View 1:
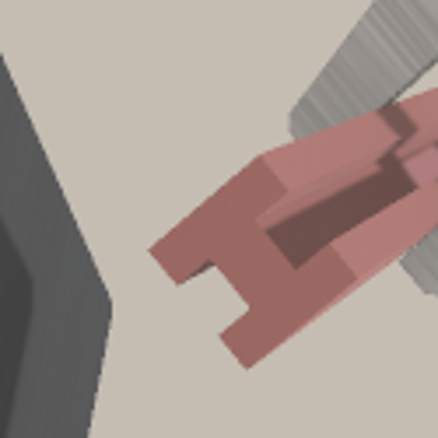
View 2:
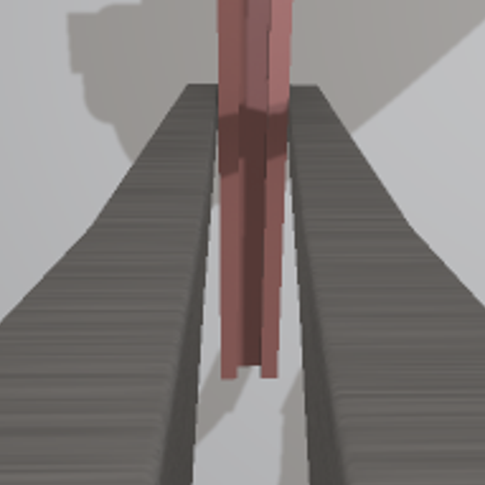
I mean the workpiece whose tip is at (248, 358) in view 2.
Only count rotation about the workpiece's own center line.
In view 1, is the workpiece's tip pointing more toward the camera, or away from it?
toward
